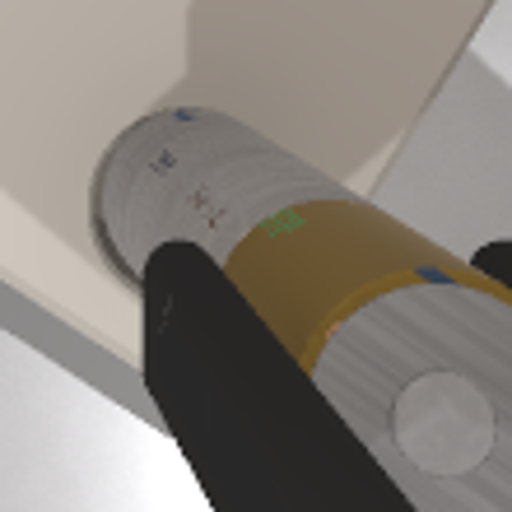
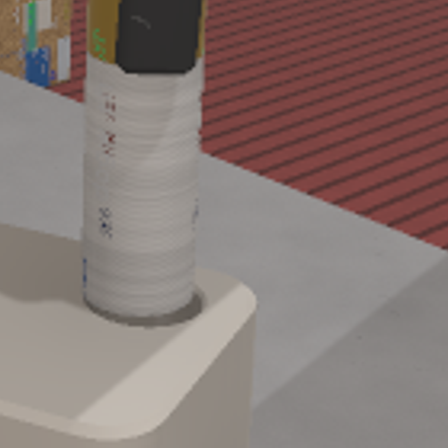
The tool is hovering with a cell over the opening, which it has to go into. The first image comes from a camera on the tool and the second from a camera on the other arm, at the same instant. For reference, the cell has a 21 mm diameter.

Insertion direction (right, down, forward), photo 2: [-0.01, 0.96, 0.29]
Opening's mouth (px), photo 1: [186, 208]
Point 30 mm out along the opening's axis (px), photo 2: [149, 148]

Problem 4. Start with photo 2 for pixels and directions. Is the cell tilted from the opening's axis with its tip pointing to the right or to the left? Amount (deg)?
0°
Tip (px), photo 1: [192, 198]
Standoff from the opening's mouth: 1.2 mm
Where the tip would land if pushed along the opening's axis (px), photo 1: [189, 196]
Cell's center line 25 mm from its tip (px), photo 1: [254, 254]
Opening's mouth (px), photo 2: [144, 297]
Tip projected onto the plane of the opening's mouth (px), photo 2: [137, 297]
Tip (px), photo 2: [137, 291]
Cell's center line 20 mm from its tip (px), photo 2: [140, 192]

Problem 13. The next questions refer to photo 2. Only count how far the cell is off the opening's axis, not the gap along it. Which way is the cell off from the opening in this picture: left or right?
left

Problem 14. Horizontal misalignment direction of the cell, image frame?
left

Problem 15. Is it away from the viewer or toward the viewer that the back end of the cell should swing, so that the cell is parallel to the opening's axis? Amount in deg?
0°
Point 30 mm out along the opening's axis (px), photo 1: [263, 279]
